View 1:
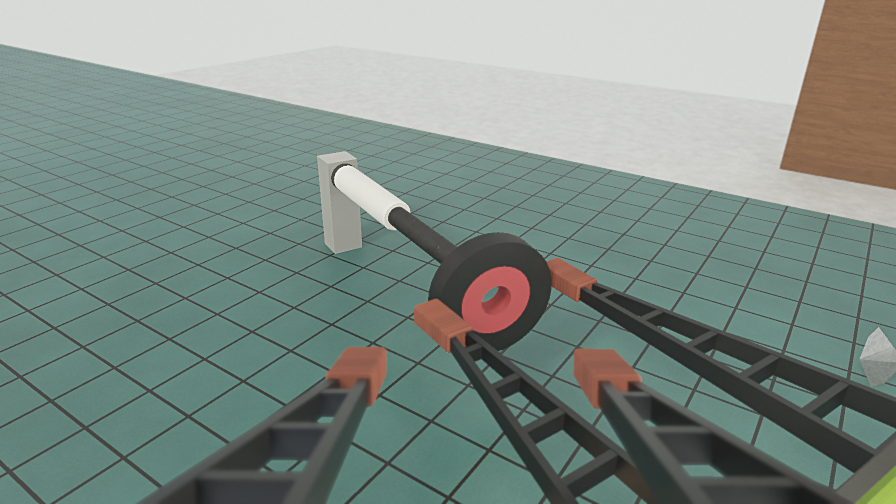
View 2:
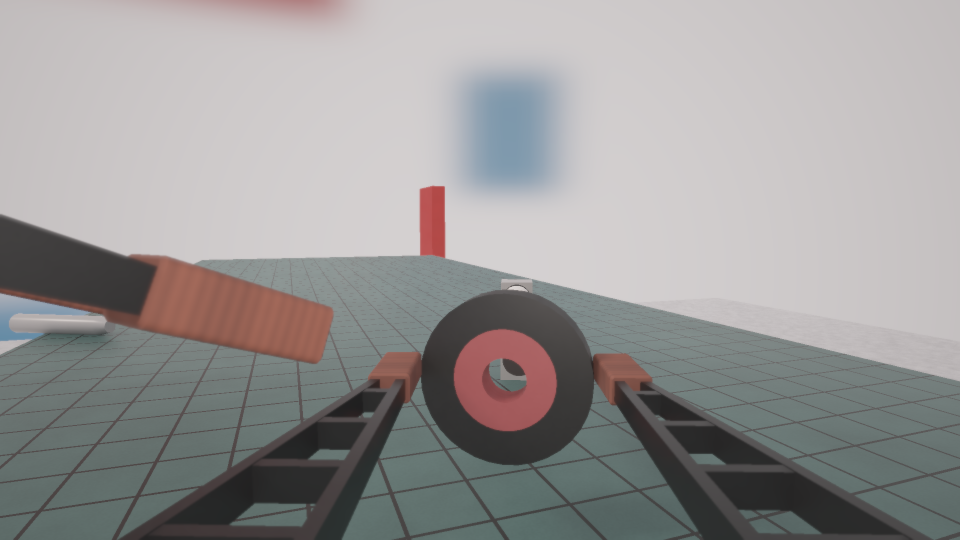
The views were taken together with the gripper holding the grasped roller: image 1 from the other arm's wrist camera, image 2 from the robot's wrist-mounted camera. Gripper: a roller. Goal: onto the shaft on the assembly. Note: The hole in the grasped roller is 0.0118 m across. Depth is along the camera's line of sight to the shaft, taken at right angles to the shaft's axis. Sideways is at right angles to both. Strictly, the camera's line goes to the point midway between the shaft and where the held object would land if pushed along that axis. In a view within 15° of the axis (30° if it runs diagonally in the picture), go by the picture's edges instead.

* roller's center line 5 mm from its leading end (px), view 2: [506, 375]
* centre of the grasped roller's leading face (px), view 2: [509, 370]
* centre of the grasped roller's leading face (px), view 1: [484, 288]
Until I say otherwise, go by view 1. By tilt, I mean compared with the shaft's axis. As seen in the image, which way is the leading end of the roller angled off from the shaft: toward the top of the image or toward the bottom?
top
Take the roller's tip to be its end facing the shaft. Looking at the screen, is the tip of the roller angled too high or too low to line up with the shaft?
Too high
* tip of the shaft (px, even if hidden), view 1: [473, 273]
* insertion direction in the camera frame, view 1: [-0.52, -0.39, 0.76]
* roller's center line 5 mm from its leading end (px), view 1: [490, 294]
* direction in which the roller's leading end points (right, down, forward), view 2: [0.22, -0.09, 0.97]
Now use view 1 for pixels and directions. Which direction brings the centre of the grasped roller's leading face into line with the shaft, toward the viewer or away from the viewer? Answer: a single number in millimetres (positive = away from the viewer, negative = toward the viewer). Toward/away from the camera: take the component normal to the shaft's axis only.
1.8
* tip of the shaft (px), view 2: [518, 360]
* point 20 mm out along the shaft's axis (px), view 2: [519, 380]
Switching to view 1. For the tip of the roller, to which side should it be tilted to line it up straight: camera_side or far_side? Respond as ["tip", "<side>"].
["tip", "camera_side"]
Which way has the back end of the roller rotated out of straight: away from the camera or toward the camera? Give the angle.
Toward the camera, 6°
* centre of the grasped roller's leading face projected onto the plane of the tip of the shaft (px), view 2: [510, 359]
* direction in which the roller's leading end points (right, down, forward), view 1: [-0.39, -0.42, 0.82]
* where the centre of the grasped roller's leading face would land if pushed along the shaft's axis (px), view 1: [468, 275]
